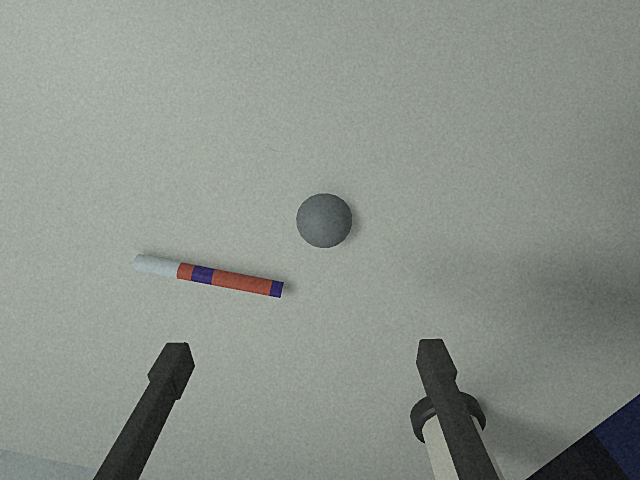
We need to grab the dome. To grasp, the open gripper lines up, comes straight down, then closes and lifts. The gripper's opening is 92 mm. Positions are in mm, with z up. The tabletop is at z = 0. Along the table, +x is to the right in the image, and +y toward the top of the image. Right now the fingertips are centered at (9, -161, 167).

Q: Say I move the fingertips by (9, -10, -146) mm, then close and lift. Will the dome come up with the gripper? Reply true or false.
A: false

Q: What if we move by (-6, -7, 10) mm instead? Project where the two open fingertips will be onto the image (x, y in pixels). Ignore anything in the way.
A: (171, 388) and (406, 385)
